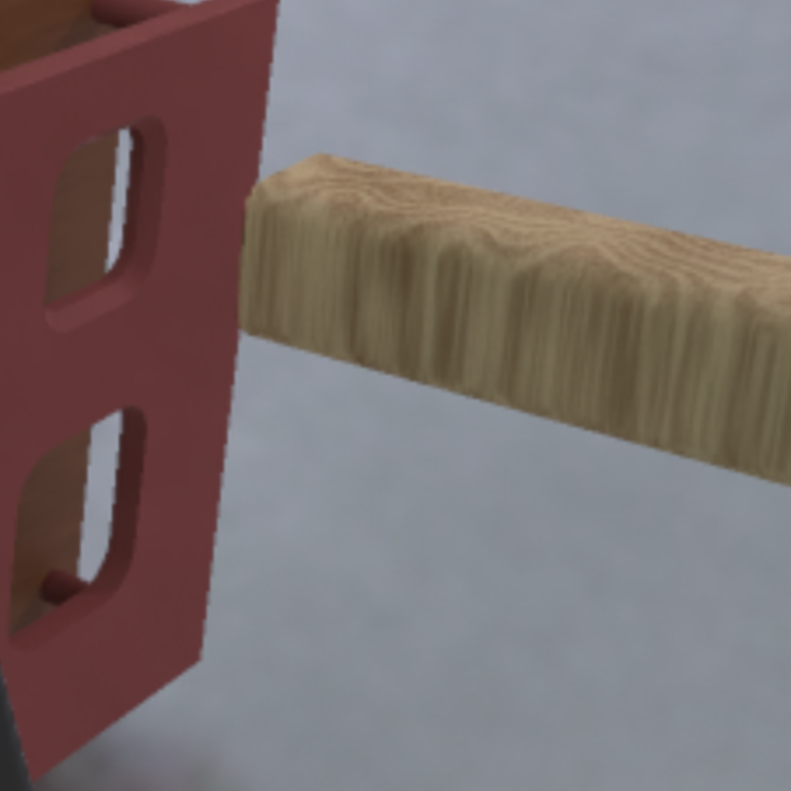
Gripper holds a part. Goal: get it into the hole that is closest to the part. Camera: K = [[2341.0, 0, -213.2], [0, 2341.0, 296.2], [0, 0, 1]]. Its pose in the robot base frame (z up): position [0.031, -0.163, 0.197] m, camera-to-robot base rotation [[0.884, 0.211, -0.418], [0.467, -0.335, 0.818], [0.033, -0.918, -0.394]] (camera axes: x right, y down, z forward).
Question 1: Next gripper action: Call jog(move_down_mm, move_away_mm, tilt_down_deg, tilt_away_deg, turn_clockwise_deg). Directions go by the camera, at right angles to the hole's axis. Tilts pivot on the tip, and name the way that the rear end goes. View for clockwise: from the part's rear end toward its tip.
jog(3.6, 0.3, 3, 1, 0)
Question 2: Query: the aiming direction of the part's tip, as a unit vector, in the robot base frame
[-0.97, 0.22, -0.05]
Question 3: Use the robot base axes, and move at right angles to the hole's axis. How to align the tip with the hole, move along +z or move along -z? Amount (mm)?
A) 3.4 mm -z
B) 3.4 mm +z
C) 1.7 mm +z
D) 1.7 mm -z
A
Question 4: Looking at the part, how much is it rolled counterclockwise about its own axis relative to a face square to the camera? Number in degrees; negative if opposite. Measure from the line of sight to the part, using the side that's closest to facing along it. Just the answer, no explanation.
22
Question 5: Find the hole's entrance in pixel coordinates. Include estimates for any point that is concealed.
(107, 223)
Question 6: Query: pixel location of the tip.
(278, 241)
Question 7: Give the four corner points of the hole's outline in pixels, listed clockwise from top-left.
(65, 163), (161, 123), (145, 278), (51, 325)
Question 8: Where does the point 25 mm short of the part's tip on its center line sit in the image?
(496, 296)
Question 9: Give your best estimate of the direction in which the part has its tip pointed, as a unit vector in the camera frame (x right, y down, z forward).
[-0.76, -0.24, 0.61]
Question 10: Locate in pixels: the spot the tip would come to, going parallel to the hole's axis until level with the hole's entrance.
(115, 192)
